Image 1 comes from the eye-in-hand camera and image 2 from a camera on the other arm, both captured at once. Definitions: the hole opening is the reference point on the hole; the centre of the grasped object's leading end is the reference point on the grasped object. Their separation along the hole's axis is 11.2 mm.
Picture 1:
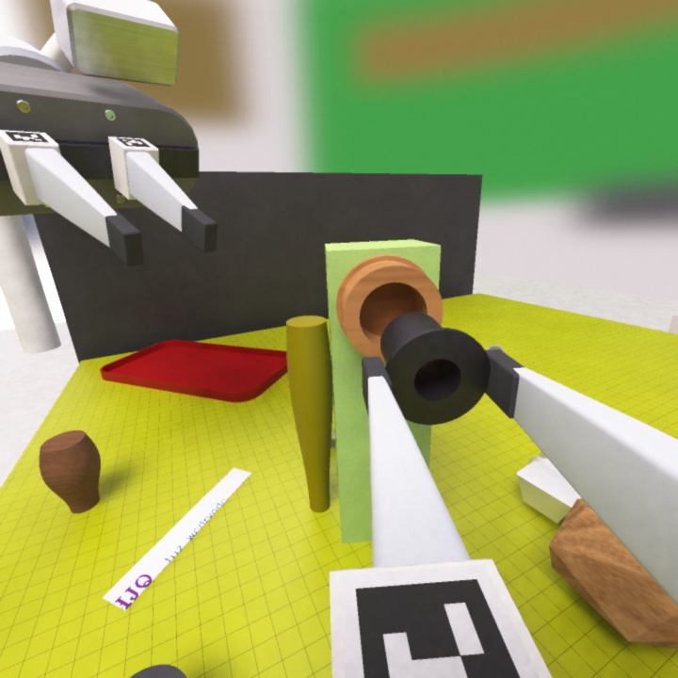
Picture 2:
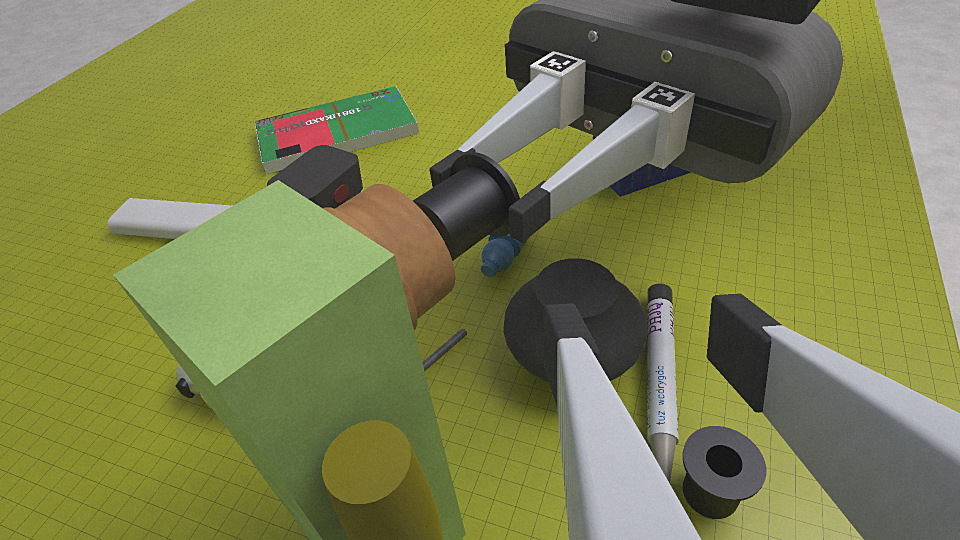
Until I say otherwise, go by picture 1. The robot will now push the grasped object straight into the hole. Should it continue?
Not yet. Tilt the grasped object's tail end 4 deg toward the top of the picture, pivoting on its leading end. Shift the grasped object 4.9 mm to the left and 7.0 mm toward the top of the picture. Then slide it straight in.
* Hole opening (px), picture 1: (393, 316)
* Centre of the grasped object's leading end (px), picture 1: (411, 342)
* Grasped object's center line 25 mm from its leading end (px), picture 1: (433, 373)
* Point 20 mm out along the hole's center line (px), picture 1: (405, 331)
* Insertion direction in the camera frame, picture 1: [-0.05, -0.32, 0.95]
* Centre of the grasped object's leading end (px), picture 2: (427, 234)
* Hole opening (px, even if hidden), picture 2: (408, 242)
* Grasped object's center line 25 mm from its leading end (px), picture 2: (478, 199)
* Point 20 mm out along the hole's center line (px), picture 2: (453, 208)
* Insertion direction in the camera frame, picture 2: [-0.68, 0.56, -0.48]
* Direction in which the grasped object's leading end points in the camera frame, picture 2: [-0.67, 0.52, -0.53]
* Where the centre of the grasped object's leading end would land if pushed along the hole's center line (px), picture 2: (402, 253)
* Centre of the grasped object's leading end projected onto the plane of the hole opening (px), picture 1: (404, 332)

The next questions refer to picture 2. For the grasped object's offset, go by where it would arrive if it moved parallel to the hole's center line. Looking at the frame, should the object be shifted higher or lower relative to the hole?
Higher

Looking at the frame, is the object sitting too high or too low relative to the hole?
Too low
